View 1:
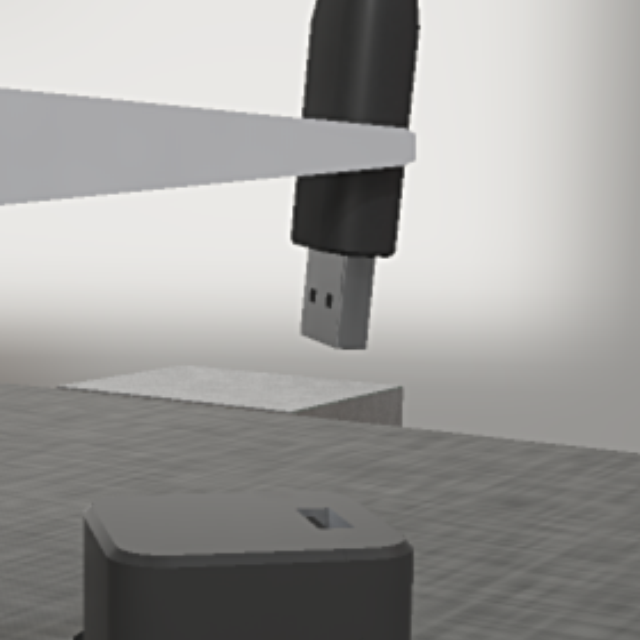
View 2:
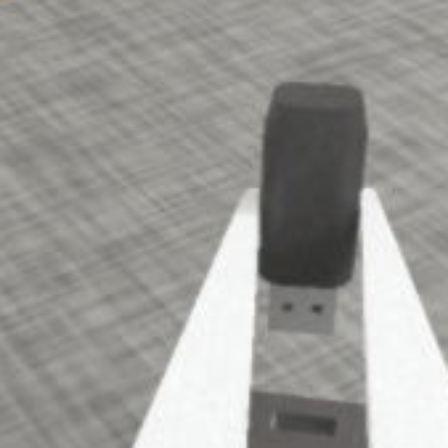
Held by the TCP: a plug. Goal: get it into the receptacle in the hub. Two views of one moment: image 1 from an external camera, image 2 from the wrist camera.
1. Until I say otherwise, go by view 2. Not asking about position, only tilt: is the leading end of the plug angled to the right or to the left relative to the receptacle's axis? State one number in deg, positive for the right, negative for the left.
-3
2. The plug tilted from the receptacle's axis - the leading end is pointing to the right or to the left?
Left
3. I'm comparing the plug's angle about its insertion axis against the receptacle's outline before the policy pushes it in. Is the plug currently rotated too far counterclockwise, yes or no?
Yes.
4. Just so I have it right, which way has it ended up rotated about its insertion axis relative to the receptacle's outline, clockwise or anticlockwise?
Anticlockwise
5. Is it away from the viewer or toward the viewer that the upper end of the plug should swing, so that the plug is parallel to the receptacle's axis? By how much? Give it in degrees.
3° toward
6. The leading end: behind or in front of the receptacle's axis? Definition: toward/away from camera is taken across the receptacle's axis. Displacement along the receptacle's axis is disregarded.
Behind
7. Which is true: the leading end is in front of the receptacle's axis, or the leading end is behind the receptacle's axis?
Behind
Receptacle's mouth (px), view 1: (324, 518)
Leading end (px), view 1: (332, 342)
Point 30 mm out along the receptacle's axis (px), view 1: (329, 291)
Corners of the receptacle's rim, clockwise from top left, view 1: (294, 508), (329, 507), (354, 527), (318, 529)
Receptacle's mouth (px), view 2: (304, 423)
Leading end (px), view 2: (300, 326)
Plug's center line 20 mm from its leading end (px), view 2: (307, 233)
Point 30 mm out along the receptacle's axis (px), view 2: (305, 301)
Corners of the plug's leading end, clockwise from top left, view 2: (267, 317), (333, 321), (333, 336), (266, 332)
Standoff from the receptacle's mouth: 23 mm
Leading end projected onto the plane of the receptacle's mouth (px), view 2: (299, 419)
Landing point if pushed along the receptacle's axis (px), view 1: (327, 516)
